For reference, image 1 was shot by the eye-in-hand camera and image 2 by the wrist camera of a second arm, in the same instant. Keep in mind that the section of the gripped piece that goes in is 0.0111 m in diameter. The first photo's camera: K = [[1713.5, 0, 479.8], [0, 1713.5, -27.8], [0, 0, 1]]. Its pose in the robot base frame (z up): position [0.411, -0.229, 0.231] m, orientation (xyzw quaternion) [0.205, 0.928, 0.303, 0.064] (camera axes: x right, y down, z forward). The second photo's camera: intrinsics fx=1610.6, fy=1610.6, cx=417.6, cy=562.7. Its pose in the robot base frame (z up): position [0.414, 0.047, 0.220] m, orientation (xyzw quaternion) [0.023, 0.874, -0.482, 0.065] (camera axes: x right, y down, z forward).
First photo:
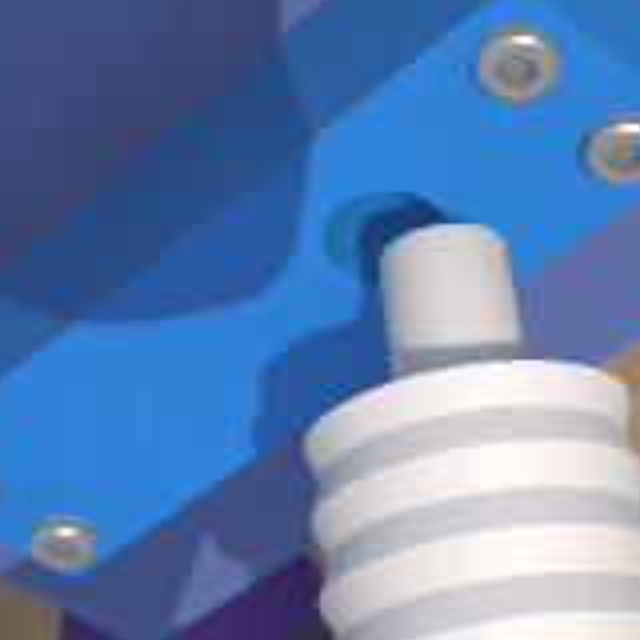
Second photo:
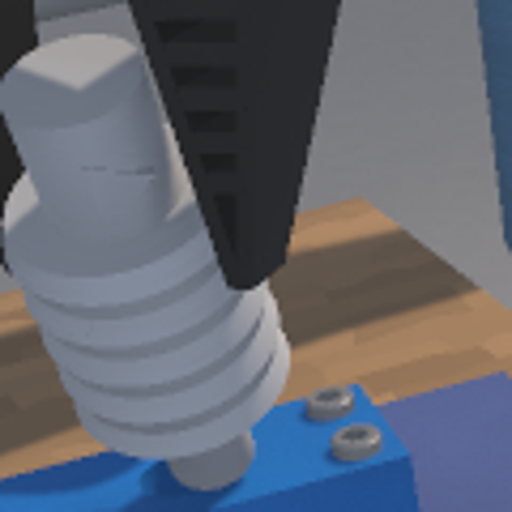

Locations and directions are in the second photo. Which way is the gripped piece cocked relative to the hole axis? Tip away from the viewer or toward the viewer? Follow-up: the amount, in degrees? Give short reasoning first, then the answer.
If it were straight, the gripped piece would be seen about 63° from end-on
It's seen about 43° from end-on
Its tail end leans 63 - 43 = 20° toward the viewer, so its tip points away from the viewer
Answer: away, 20°
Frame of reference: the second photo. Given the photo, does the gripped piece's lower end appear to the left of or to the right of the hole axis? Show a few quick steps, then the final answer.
Tip at (213, 457), hole at (182, 474)
Gap along the axis ≈ 2.5 mm
Pushed straight in, it lands at (216, 474)
Its miss has a component of 33.1 px to the right
Scale that way ≈ 7.79 px/mm
Offset = 33.1 / 7.79 = 4.2 mm
Answer: right
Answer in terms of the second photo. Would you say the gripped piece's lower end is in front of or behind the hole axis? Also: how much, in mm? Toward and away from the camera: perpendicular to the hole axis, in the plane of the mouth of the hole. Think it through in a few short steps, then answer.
The second photo: tip at (213, 457), hole at (182, 474)
The first photo: tip at (441, 252), hole at (388, 239)
Let g be the gap along the axis, d the offset away from the second photo's camera, and s the offset to the right in the second photo
s ≈ 4.3 mm
In the second photo it looks 1.2 mm out along the axis: 0.89 g + 0.46 d - 0.01 s = 1.2
In the first photo it looks 0.8 mm out along the axis: 0.71 g - 0.52 d - 0.48 s = 0.8
Solving: g = 2.5 mm, d = -2.1 mm
Answer: in front, 2.1 mm
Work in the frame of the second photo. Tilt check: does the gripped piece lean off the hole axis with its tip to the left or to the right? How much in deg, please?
right, 5°
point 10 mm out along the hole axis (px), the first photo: (384, 326)
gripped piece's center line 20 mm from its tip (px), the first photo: (476, 480)
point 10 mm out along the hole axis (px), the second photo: (165, 405)
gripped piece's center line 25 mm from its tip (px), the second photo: (160, 318)
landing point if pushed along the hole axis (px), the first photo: (442, 231)
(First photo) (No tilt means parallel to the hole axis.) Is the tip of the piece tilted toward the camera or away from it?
toward
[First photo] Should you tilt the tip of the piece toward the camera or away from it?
away
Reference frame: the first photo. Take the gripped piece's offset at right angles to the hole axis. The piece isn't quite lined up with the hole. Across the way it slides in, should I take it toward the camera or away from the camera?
away
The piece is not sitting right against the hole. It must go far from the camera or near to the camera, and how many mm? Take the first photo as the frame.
Far from the camera, by 1.2 mm.
